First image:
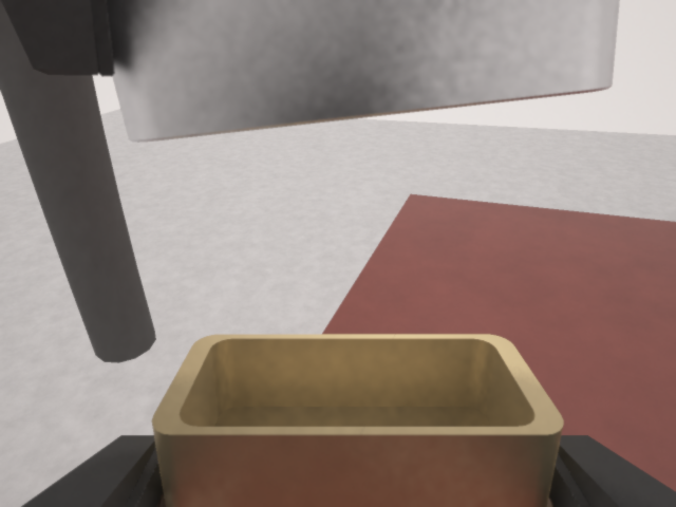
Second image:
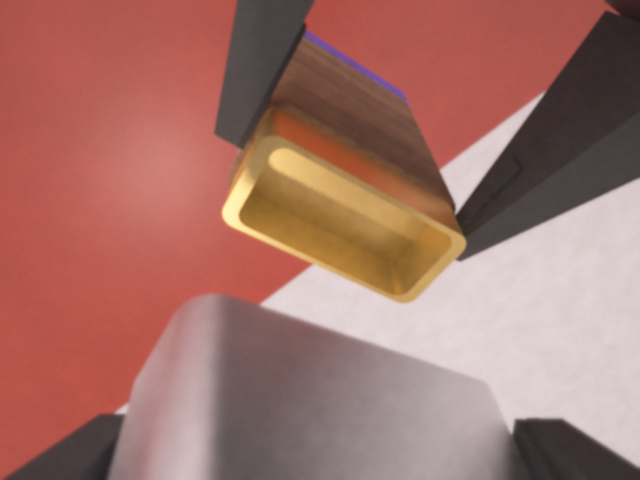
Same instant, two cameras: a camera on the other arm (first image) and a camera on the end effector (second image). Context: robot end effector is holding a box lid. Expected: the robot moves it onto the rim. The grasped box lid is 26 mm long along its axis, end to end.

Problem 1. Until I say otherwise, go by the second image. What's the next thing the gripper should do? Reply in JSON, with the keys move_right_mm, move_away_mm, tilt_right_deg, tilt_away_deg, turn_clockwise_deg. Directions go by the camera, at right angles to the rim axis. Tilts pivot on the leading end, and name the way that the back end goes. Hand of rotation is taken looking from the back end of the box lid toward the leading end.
{"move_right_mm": 5.2, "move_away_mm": -6.7, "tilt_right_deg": -5, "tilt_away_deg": -3, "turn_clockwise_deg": -1}
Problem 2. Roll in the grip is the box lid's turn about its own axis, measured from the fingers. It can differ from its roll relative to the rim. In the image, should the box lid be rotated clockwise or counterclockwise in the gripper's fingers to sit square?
counterclockwise
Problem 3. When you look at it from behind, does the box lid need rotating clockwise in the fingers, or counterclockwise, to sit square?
counterclockwise
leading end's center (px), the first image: x=361, y=110
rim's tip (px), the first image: x=354, y=376
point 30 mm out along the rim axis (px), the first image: x=358, y=148
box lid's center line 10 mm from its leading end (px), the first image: x=353, y=23
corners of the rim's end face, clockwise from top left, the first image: x=198, y=334, x=506, y=334, x=574, y=434, x=142, y=434
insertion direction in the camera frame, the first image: [0.00, 0.94, 0.34]
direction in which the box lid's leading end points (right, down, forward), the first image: [0.11, 0.93, 0.34]
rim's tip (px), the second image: x=347, y=230
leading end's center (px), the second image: x=324, y=392
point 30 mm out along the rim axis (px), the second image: x=356, y=343
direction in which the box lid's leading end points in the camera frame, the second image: [-0.09, -0.62, 0.78]
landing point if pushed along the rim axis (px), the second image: x=323, y=257
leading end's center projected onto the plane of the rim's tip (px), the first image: x=357, y=343
